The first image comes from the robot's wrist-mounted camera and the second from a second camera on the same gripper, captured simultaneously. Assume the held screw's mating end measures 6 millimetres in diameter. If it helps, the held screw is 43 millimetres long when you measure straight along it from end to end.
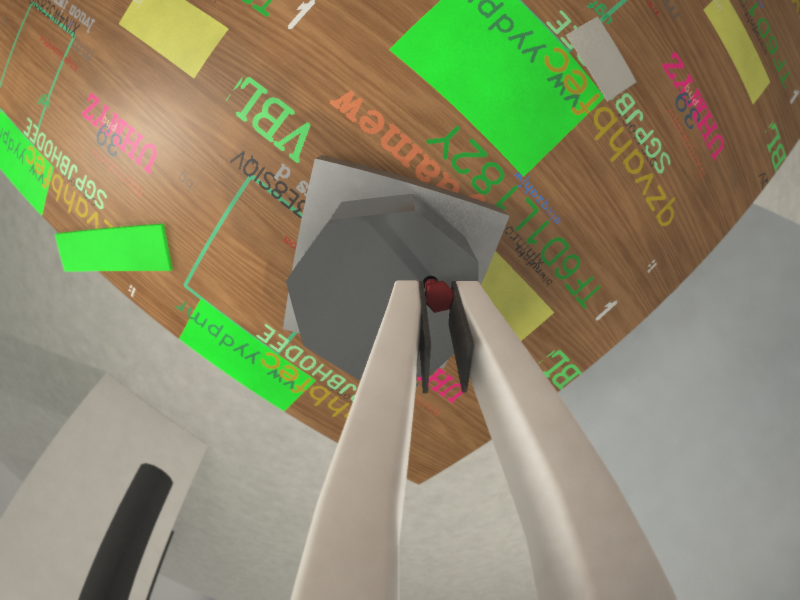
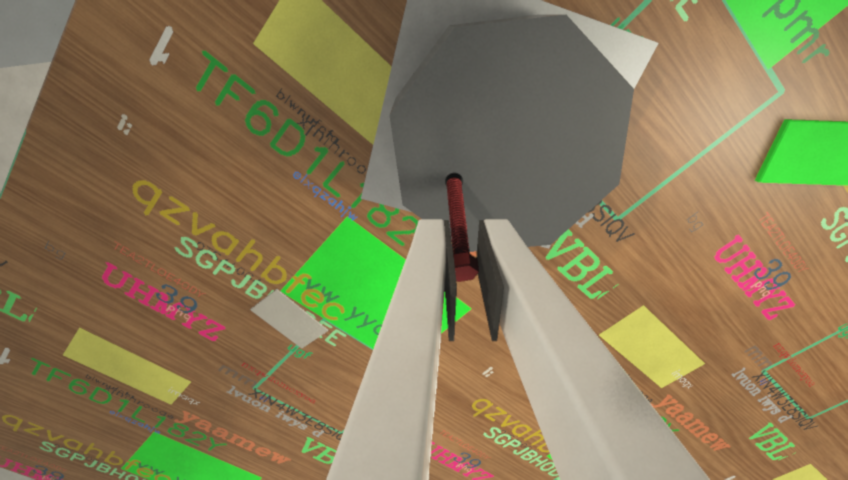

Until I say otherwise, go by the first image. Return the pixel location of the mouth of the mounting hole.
(430, 283)
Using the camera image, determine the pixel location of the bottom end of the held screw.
(431, 285)
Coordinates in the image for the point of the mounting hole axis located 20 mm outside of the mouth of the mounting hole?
(434, 305)
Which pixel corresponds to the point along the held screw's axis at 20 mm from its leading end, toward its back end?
(434, 290)
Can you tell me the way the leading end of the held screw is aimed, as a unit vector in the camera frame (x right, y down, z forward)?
[0.02, -0.13, 0.99]
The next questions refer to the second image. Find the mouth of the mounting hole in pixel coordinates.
(454, 181)
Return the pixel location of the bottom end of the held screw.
(453, 183)
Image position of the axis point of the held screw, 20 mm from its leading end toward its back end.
(457, 221)
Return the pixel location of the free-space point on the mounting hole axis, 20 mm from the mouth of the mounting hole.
(457, 202)
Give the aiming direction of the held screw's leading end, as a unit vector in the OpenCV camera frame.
[-0.02, -0.77, 0.64]
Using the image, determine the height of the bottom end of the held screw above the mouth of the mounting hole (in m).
0.0022 m
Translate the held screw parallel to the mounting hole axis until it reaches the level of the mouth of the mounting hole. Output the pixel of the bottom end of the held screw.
(453, 181)
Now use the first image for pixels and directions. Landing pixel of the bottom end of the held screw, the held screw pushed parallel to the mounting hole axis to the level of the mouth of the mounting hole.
(431, 283)
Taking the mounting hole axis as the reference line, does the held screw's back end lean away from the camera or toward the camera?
toward
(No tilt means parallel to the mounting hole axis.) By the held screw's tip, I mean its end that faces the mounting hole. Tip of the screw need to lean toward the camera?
Yes
